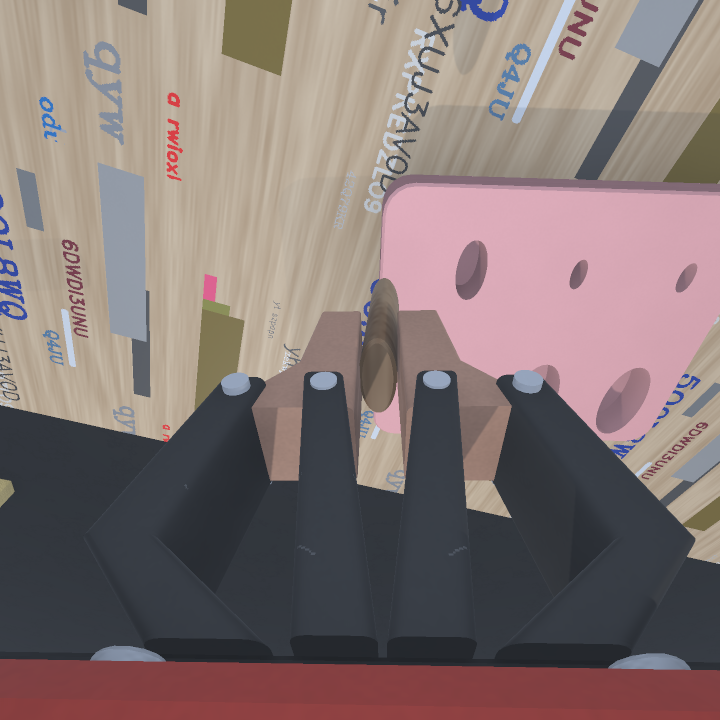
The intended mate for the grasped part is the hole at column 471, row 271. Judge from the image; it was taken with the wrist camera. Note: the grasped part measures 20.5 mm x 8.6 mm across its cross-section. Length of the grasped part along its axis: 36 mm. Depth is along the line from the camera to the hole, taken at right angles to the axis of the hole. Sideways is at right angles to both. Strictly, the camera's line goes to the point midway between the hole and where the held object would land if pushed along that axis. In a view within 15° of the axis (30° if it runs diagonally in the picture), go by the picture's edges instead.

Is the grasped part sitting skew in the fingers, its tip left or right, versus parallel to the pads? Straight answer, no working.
Right

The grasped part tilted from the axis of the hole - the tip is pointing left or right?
Right

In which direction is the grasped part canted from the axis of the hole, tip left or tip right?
Right

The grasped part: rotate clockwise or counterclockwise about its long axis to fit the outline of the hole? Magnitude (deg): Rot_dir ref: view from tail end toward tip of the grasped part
Clockwise, 3°

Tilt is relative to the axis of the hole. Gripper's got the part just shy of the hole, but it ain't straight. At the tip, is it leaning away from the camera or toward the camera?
Away

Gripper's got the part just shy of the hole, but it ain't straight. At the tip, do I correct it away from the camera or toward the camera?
Toward

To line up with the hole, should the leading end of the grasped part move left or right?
Right

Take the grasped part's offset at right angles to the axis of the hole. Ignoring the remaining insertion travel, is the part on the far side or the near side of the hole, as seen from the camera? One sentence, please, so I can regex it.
It is on the near side.

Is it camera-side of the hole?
Yes.
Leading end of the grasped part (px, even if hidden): (384, 309)
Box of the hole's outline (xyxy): [455, 240, 487, 299]
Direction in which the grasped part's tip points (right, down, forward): [0.08, -0.56, 0.83]
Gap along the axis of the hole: 37.1 mm
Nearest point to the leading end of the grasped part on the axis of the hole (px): (496, 316)
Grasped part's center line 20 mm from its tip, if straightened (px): (385, 344)
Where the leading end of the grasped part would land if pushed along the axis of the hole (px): (383, 266)
